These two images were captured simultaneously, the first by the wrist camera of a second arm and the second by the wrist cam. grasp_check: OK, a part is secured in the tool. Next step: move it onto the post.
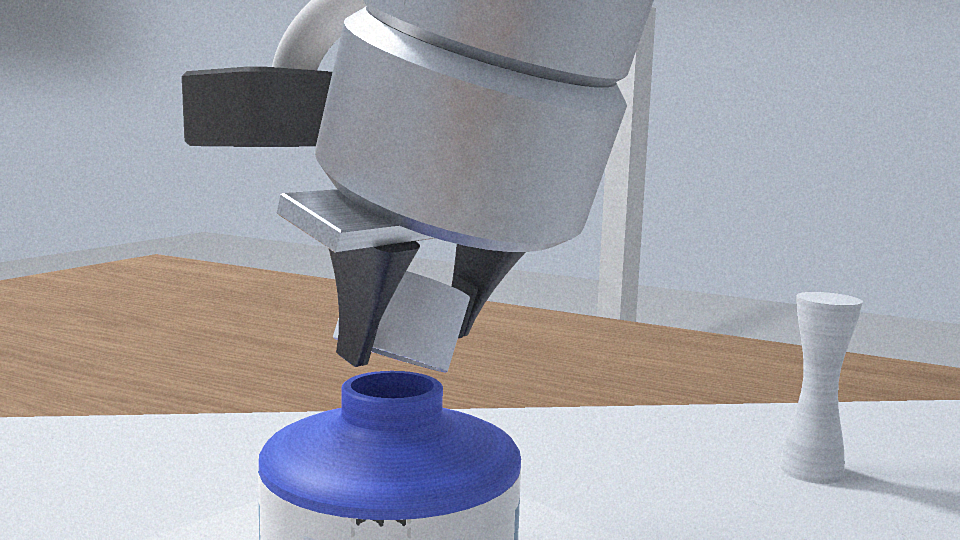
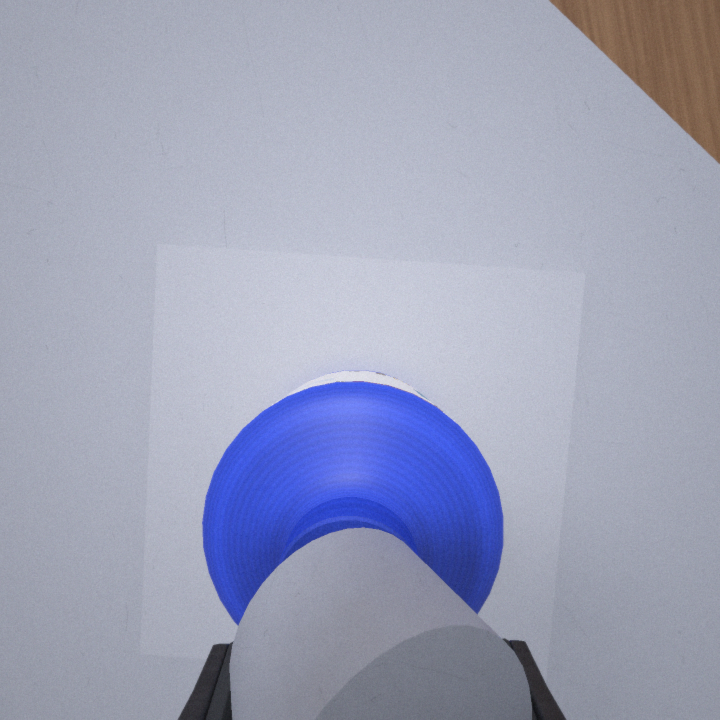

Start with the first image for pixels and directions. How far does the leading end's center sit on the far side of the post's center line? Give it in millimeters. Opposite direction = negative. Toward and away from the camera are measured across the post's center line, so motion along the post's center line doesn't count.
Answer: -0.8
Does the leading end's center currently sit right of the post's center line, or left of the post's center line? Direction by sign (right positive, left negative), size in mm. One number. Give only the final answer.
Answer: -0.9
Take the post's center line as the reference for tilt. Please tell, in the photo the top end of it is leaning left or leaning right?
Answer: right
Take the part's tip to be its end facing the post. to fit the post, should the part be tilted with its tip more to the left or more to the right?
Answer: right
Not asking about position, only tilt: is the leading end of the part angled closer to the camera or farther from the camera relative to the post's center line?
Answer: Closer
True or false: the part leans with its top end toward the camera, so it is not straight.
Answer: False
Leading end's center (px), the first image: (390, 355)
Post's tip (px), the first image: (392, 384)
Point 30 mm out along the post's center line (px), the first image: (393, 288)
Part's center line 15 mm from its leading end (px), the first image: (405, 307)
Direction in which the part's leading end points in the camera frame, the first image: [-0.29, 0.95, -0.16]
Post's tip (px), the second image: (349, 591)
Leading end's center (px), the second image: (340, 631)
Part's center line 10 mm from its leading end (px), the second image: (364, 683)
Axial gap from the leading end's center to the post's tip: 9.5 mm
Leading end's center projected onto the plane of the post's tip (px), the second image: (343, 591)
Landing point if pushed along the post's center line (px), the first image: (389, 385)
